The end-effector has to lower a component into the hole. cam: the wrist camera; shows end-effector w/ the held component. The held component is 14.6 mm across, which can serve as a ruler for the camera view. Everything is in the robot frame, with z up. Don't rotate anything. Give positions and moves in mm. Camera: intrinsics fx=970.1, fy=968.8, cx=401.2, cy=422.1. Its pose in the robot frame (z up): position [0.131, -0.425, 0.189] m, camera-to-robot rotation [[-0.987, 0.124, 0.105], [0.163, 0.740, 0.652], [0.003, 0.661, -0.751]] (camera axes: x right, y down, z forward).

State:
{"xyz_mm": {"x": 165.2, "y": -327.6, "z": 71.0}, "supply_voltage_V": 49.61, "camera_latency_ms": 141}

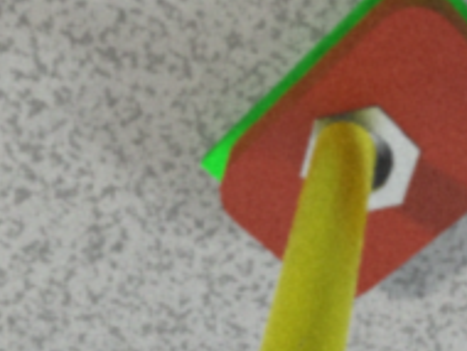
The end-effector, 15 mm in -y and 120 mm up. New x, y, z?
{"x": 165.2, "y": -342.6, "z": 191.0}
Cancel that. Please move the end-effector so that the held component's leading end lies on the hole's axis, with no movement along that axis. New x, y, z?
{"x": 162.7, "y": -323.0, "z": 71.0}
